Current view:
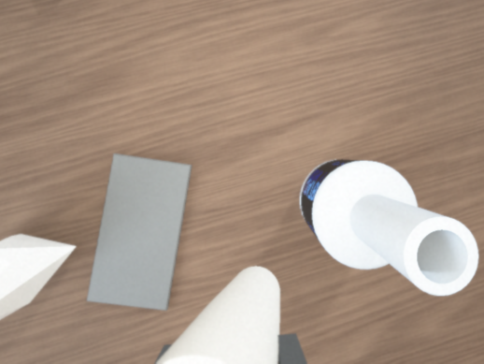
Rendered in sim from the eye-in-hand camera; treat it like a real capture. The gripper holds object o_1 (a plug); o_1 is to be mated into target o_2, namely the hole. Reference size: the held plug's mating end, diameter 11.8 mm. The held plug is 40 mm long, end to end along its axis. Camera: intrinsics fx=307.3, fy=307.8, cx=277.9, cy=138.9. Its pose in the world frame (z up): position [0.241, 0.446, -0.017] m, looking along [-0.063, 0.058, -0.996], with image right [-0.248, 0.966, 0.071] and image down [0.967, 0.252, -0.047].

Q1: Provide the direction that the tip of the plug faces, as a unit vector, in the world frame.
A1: [0.11, 0.15, -0.98]
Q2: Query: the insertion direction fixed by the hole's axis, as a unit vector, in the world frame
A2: [0.00, 0.00, -1.00]
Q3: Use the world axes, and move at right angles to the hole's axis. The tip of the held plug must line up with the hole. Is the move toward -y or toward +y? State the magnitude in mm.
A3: 40.2 mm +y
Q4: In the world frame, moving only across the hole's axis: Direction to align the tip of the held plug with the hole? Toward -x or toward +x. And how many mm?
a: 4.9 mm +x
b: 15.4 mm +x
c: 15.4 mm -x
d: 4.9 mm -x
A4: c
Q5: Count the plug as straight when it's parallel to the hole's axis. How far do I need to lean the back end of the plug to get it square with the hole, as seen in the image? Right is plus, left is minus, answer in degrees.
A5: 7°
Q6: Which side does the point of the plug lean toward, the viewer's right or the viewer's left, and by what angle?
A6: The viewer's right, 7°
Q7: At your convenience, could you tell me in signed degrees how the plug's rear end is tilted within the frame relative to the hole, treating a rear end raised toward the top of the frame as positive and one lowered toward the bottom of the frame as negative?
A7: +8°
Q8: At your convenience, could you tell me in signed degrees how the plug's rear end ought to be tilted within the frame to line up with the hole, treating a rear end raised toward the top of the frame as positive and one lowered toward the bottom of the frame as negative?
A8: -8°
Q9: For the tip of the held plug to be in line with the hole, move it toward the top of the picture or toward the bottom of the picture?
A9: up
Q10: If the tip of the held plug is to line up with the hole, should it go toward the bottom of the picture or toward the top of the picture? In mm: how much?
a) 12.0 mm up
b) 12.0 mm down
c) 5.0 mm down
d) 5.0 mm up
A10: d
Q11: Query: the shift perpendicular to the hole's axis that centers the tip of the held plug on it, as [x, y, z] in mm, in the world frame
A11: [-15.4, 40.2, 0.0]
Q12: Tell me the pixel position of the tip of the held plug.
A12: [255, 292]
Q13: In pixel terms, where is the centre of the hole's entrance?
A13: [442, 256]
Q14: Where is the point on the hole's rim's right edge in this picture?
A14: [468, 256]
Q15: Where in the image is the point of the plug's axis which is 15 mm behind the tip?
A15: [243, 320]
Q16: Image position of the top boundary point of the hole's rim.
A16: [441, 229]
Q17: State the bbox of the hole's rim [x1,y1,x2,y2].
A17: [416, 229, 467, 283]
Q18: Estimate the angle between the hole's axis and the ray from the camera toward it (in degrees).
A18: 35
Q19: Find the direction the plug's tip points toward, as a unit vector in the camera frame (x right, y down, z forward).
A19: [0.05, 0.19, 0.98]
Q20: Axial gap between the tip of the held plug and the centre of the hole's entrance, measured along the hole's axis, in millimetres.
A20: 3.9 mm
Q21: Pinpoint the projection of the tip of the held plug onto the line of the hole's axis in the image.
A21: [453, 262]
